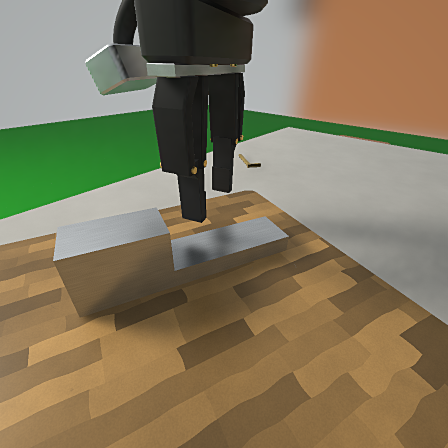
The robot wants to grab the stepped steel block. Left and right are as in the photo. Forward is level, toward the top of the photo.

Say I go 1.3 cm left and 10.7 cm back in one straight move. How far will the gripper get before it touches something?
About 3.6 cm
